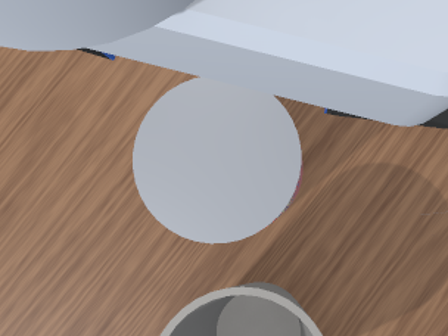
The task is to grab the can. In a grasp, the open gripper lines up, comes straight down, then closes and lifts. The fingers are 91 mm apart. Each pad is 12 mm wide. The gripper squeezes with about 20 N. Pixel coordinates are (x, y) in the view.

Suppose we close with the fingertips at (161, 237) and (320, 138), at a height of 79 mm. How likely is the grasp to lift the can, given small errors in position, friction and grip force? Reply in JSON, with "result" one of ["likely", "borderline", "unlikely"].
{"result": "likely"}
